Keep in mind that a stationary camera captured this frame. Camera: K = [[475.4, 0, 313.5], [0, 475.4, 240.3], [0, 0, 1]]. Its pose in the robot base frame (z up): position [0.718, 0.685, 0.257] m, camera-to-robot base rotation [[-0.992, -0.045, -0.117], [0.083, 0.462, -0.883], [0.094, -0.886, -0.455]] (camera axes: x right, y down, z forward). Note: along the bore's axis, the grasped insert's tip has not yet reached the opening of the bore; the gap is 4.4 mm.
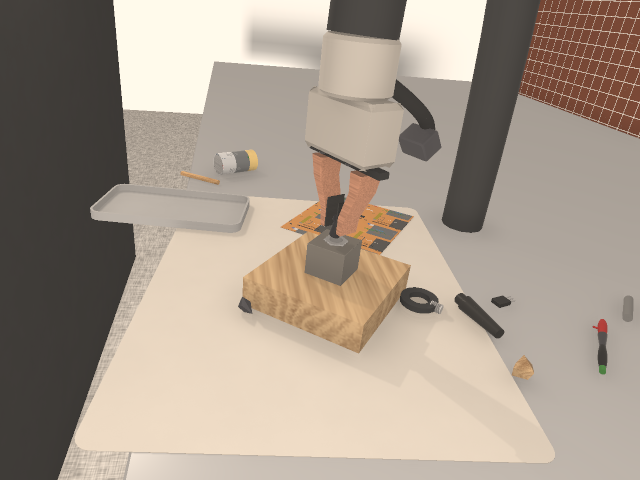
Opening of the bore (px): (336,239)
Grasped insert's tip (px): (334,234)
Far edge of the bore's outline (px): (336,236)
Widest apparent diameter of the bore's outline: 14 px
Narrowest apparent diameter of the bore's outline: 6 px
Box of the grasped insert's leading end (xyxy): [329, 230, 339, 238]
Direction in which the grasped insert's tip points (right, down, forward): [-0.26, 0.71, 0.65]
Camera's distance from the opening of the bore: 43.6 cm
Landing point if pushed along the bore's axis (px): (333,238)

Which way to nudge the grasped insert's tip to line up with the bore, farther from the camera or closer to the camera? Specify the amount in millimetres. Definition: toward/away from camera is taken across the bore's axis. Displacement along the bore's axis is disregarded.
Closer, 1.1 mm

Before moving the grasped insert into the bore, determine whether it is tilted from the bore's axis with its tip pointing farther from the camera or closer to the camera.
Farther

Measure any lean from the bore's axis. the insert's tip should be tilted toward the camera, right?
yes

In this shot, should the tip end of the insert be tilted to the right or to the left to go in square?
It should be tilted to the right.

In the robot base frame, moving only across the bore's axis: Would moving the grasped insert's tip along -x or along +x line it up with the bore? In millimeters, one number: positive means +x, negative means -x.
-1.8

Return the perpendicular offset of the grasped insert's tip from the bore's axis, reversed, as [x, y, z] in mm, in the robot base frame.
[-1.8, 1.5, 0.0]

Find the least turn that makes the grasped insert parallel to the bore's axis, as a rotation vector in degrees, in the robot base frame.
[16, 9, 0]
